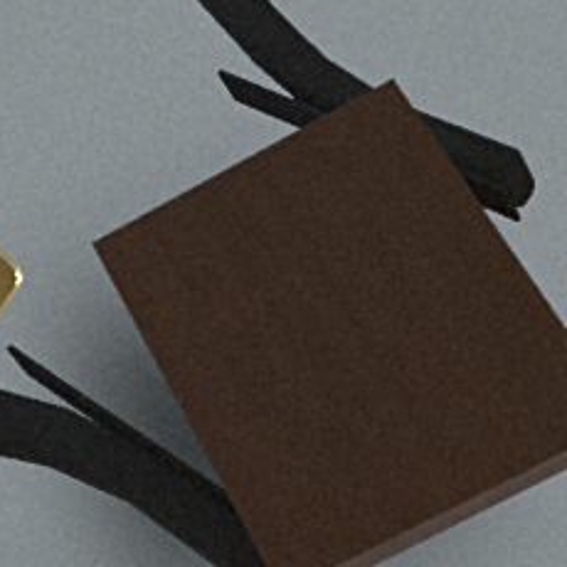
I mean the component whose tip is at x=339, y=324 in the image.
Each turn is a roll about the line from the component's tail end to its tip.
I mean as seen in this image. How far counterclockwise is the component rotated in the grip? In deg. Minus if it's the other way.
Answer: -26
